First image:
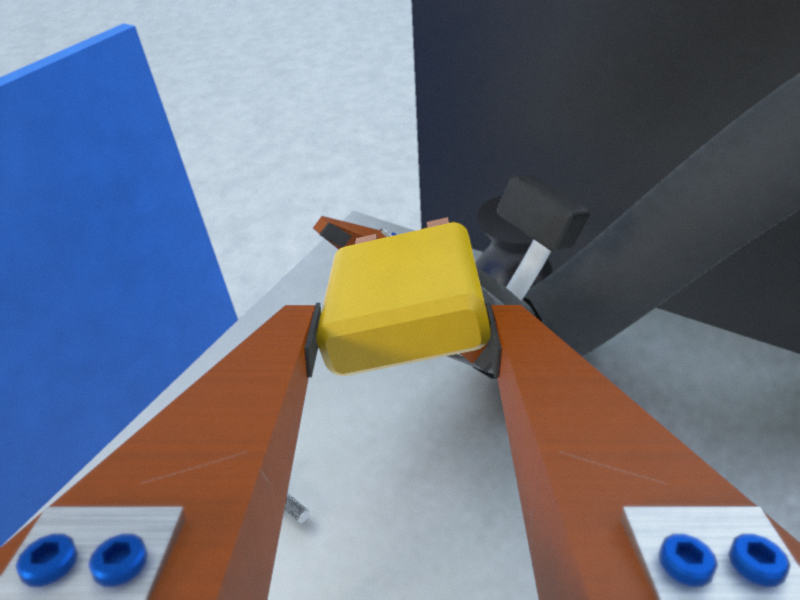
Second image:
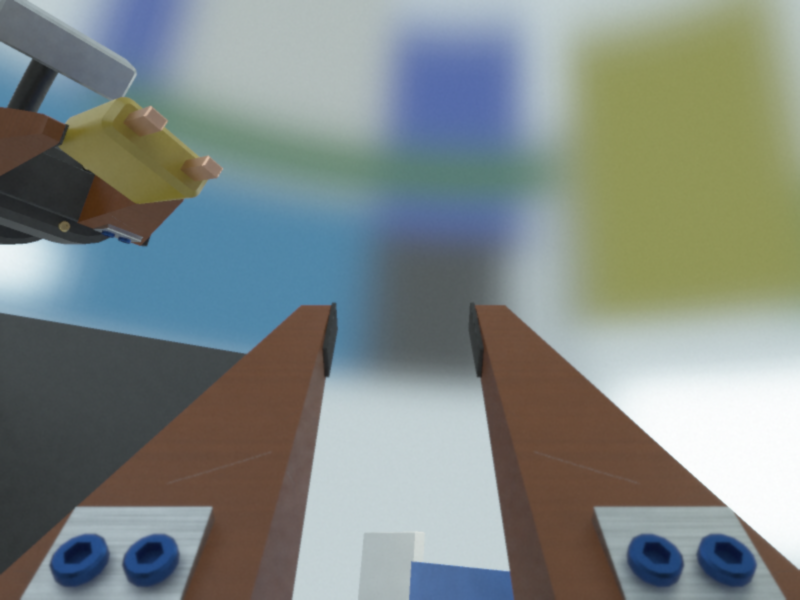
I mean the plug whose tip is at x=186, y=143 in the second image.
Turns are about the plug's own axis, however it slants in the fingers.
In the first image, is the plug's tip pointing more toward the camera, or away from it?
away
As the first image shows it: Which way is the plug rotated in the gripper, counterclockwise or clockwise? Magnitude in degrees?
14° counterclockwise
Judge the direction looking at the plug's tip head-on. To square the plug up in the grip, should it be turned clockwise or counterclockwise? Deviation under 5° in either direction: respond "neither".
counterclockwise
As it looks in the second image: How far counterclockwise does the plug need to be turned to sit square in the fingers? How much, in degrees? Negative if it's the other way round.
14
